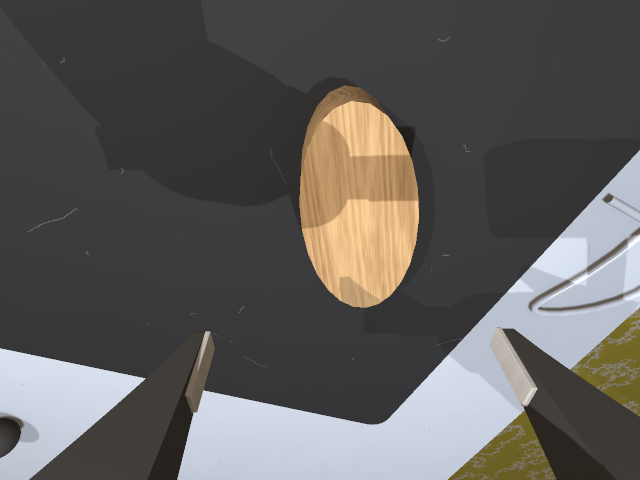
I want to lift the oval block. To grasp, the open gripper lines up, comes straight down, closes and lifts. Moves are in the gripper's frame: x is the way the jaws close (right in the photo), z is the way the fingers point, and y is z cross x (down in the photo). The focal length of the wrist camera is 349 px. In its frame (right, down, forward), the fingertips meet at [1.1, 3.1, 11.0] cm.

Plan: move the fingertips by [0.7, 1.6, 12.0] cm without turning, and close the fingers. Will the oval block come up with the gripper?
Yes

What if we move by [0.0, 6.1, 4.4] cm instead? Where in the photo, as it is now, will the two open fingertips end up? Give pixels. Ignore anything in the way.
[252, 352] and [422, 349]

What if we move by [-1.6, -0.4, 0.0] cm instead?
[156, 331] and [443, 327]

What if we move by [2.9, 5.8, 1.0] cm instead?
[308, 410] and [509, 406]

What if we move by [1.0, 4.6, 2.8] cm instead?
[265, 359] and [458, 356]

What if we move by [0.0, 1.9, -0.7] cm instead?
[217, 394] and [485, 389]

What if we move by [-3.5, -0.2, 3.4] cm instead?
[140, 268] and [367, 266]

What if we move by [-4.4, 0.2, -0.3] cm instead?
[67, 353] and [355, 349]
